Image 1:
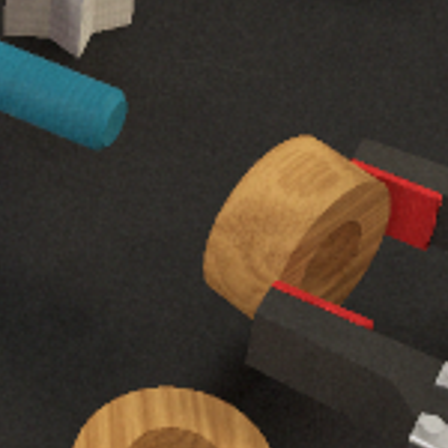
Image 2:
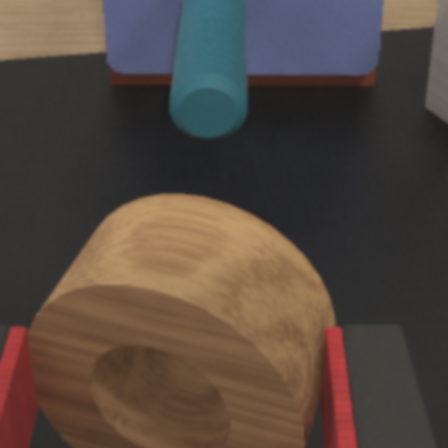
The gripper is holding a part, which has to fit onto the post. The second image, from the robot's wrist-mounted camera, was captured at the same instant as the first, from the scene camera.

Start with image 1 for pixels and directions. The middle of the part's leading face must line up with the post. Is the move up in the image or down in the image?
Up
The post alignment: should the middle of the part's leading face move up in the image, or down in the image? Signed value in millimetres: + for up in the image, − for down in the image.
+6.2
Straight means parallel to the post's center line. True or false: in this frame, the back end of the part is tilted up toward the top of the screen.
False
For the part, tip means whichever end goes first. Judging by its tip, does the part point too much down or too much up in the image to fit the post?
up
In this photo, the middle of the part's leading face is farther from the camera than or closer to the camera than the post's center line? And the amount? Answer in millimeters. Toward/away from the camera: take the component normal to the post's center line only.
Farther, 7.4 mm
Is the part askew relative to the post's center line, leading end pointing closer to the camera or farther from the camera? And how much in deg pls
Farther, 13°
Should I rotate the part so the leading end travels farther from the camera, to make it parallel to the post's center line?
No
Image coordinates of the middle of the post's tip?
[115, 123]
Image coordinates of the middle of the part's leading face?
[265, 213]
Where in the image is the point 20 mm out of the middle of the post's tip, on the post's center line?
[189, 153]
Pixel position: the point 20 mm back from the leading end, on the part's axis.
[330, 260]
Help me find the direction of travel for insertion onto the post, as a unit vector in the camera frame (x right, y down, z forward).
[-0.89, -0.33, 0.31]
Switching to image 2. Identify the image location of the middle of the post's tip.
[208, 113]
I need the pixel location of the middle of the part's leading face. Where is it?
[206, 302]
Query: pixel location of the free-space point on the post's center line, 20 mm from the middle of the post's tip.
[204, 175]
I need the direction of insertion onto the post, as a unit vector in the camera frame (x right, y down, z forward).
[0.00, -0.44, 0.90]
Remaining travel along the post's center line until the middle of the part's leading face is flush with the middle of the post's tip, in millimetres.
40.7 mm
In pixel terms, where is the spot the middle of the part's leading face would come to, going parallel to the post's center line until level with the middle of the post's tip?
[213, 152]
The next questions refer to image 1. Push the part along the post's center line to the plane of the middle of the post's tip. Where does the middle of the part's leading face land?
[114, 150]
